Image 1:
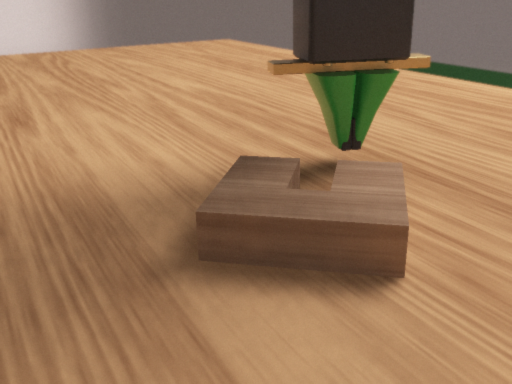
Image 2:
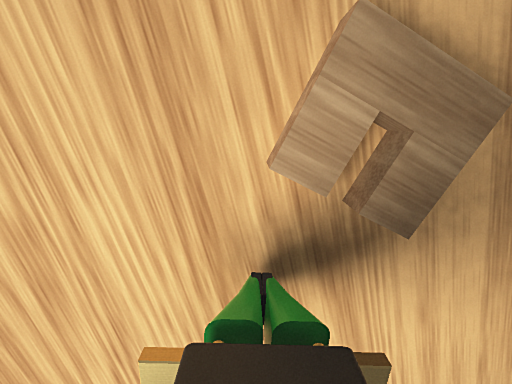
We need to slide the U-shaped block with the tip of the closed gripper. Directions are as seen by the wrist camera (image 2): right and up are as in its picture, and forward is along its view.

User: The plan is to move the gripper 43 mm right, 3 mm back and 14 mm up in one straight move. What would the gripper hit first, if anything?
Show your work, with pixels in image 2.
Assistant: Path of the gripper's tip: (260, 285) to (339, 263)
Height above the table: 9 mm to 9 mm
Nothing is in the way.
Answer: Nothing
